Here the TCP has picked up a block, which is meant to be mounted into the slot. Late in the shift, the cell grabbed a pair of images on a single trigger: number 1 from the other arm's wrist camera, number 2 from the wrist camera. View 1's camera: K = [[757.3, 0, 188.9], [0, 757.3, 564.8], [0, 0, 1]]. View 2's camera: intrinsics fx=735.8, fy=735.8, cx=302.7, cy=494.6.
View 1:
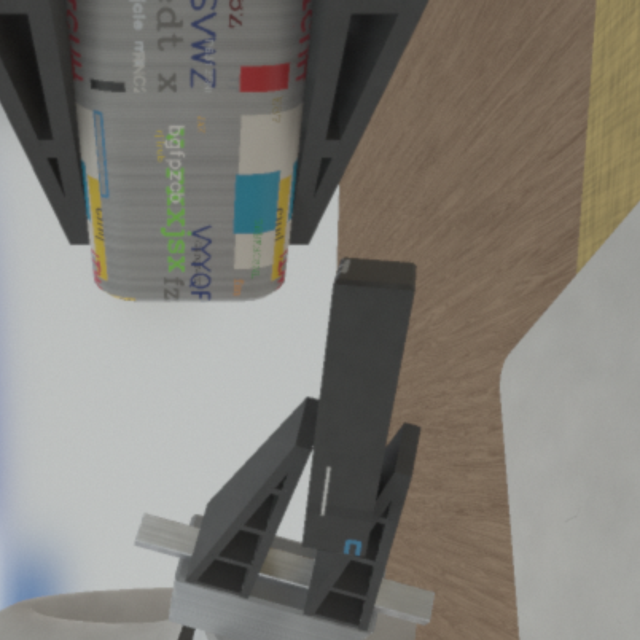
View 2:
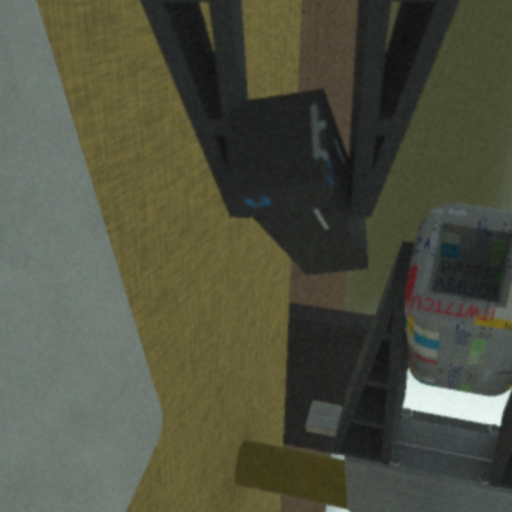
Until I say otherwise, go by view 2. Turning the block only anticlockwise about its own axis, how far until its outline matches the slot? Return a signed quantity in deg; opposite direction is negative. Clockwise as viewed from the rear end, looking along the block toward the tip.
-14
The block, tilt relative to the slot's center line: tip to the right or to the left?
Right
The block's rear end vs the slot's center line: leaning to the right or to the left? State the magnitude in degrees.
Left, 2°
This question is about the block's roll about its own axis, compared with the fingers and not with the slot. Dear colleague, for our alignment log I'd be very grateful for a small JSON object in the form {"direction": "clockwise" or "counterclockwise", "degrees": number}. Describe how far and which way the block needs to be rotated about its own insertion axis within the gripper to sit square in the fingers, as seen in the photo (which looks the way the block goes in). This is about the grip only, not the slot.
{"direction": "clockwise", "degrees": 3}
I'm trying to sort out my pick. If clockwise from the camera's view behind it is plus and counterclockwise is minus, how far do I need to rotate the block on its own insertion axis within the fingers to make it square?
3°
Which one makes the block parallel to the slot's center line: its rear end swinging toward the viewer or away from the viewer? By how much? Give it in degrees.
Away, 10°
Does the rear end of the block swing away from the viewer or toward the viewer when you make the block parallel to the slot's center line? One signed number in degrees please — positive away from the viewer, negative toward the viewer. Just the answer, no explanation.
10
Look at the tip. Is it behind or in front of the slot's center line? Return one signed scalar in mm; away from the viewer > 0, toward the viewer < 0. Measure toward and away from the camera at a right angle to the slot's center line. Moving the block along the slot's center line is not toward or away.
7.4
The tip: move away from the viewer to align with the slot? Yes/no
No
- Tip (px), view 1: (376,270)
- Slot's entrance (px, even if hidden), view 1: (208,259)
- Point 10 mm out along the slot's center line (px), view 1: (208,305)
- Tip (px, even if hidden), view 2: (335,240)
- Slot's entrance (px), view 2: (471,259)
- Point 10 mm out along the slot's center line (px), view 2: (474,242)
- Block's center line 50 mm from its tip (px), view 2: (297,176)
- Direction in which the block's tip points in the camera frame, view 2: [0.18, -0.10, 0.98]
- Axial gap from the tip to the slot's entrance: 1.7 mm
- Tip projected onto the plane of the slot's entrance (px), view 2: (336,243)
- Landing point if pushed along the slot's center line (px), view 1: (378,262)
